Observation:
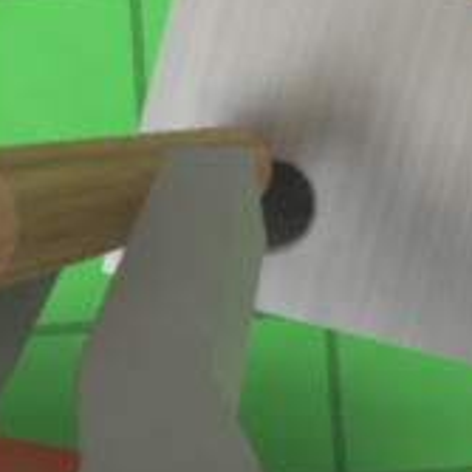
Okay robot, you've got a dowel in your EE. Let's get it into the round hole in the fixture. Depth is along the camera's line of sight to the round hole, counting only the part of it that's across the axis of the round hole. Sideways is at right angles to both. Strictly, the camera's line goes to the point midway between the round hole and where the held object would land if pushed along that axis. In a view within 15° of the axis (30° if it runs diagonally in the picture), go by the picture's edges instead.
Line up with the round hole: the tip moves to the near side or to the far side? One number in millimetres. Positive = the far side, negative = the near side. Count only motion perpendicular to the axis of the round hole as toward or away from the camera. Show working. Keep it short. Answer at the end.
Tip at [230, 168], round hole at [268, 204]
Gap along the axis ≈ 1.0 mm
Pushed straight in, it lands at [232, 167]
Its miss has a component of 17.6 px to the far side
Scale that way ≈ 9.78 px/mm
Offset = 17.6 / 9.78 = 1.8 mm
Answer: -1.8
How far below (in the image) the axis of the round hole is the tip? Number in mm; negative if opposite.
-5.0
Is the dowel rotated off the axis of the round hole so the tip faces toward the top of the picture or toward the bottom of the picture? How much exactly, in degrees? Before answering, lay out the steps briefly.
Tip at [230, 168]
30 mm back along its center line: [122, 190]
If it were straight, that would be at [124, 209]
The difference has a component of 17.3 px toward the top of the picture
At about 12.61 px/mm, that's 17.3 / 12.61 = 1.4 mm
Its tail end leans asin(1.4 / 30) = 3° that way, so its tip points toward the bottom of the picture
Answer: Down, 3 degrees
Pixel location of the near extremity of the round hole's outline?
[309, 186]
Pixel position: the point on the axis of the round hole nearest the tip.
[266, 206]
